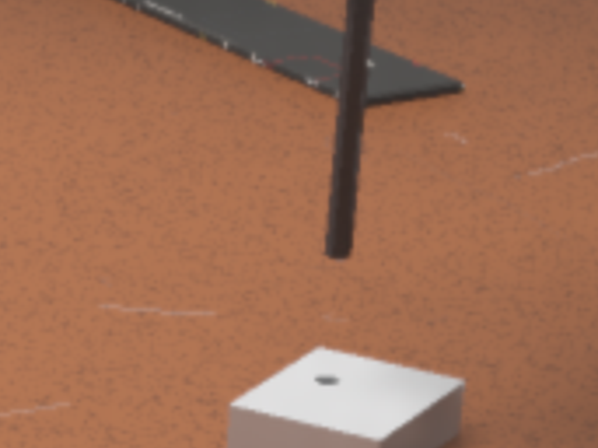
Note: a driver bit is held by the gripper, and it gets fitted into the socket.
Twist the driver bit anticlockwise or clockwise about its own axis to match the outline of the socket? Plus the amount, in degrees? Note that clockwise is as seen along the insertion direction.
Unclear from this view: probably between 7° clockwise and 52° anticlockwise. A closer look or another angle would help.

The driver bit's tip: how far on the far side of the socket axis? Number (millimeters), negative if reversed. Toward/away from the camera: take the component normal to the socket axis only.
0.0

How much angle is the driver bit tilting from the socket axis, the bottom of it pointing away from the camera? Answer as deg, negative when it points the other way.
0
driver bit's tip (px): (337,256)
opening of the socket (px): (327,380)
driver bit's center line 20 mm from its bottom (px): (350,119)
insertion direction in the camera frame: [0.00, 0.91, 0.41]
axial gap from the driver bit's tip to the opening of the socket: 18.5 mm
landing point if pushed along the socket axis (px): (326,380)
